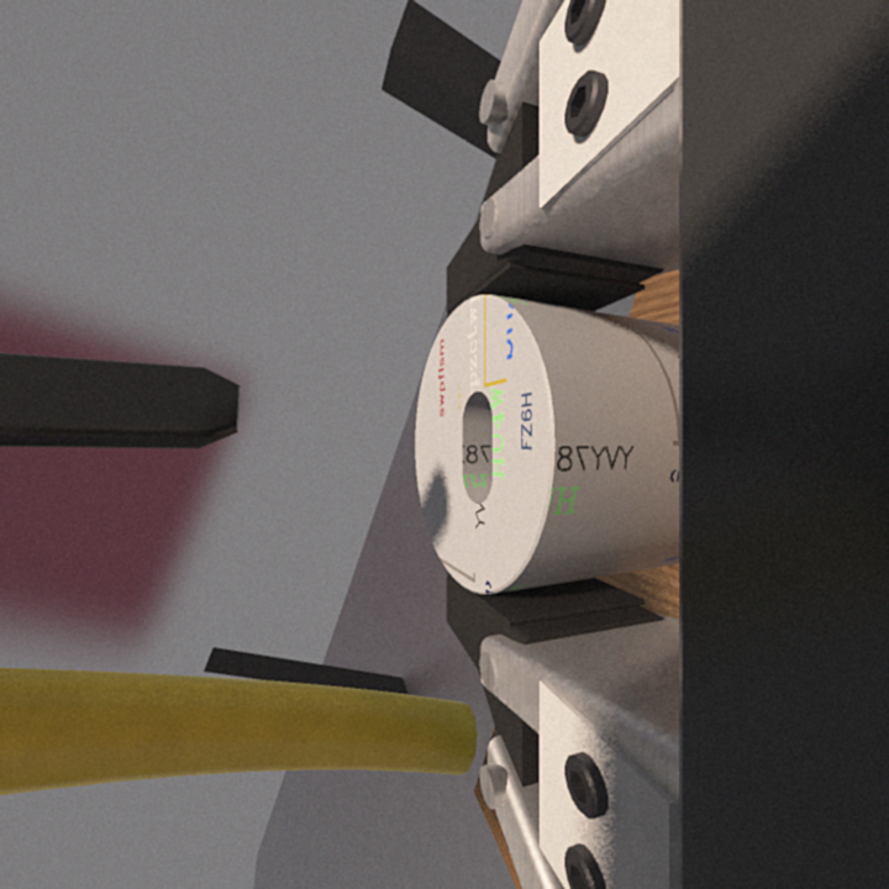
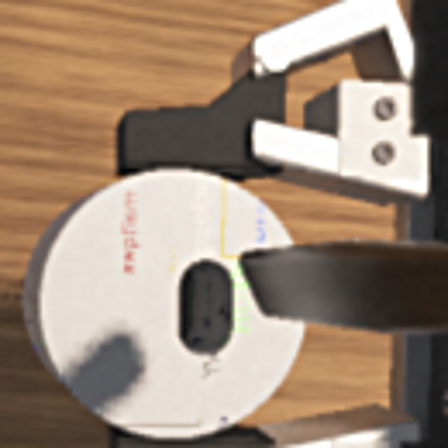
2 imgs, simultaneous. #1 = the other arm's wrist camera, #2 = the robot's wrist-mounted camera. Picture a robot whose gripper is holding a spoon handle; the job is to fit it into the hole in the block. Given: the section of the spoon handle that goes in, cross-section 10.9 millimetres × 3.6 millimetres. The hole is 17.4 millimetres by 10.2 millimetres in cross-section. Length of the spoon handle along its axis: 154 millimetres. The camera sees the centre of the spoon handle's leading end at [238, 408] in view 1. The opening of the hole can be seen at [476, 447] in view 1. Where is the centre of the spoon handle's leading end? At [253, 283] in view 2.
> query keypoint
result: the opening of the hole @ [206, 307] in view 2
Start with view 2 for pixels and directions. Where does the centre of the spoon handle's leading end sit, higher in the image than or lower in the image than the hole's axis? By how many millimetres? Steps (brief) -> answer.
Leading end at [253, 283], hole at [206, 307]
Gap along the axis ≈ 33.3 mm
Pushed straight in, it lands at [206, 279]
Its miss has a component of 27.8 px up in the image
Scale that way ≈ 5.63 px/mm
Offset = 27.8 / 5.63 = 4.9 mm
So: 4.9 mm higher
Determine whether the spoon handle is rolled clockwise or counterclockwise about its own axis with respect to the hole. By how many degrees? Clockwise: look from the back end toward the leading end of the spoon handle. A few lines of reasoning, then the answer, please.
Across its leading end, its midline runs from [244, 264] to [262, 303]
Matched to the hole, that would run from [254, 262] to [253, 305]
So it's rolled about 26° counterclockwise
So: 26 deg counterclockwise
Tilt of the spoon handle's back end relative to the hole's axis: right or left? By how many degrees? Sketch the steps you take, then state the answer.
Leading end at [253, 283]
50 mm back along its center line: [352, 285]
If it were straight, that would be at [365, 292]
The difference has a component of 13.3 px left
At about 8.38 px/mm, that's 13.3 / 8.38 = 1.6 mm
Its back end leans asin(1.6 / 50) = 2° that way, so its leading end points right
So: 2 deg left
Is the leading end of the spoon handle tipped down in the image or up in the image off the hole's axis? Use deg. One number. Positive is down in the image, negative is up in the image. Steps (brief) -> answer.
Leading end at [253, 283]
50 mm back along its center line: [352, 285]
If it were straight, that would be at [365, 292]
The difference has a component of 7.0 px up in the image
At about 8.88 px/mm, that's 7.0 / 8.88 = 0.8 mm
Its back end leans asin(0.8 / 50) = 1° that way, so its leading end points down in the image
So: 1
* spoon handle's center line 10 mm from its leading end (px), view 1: [143, 404]
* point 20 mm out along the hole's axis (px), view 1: [346, 447]
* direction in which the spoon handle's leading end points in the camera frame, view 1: [0.93, 0.01, 0.37]
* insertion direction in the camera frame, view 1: [0.92, 0.00, 0.40]
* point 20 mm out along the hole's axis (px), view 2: [232, 312]
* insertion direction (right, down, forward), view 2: [-0.36, -0.04, 0.93]
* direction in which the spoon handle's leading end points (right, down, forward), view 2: [-0.33, -0.02, 0.94]
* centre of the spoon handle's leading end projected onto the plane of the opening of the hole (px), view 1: [476, 415]
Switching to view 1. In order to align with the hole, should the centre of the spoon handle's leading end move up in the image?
no
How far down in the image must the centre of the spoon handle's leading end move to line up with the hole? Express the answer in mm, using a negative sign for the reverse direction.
4.9
